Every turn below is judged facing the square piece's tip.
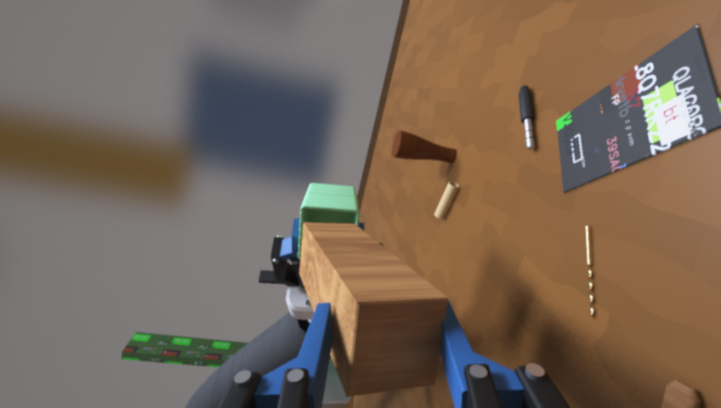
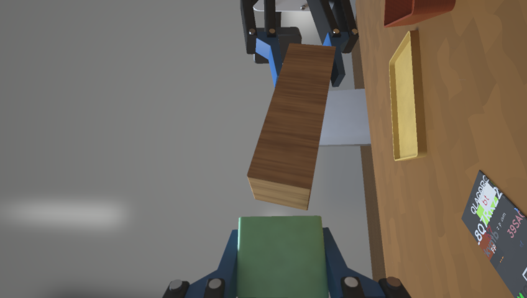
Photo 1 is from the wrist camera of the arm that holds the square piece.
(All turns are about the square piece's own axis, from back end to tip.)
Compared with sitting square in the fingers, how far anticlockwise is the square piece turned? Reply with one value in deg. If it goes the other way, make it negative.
9.6
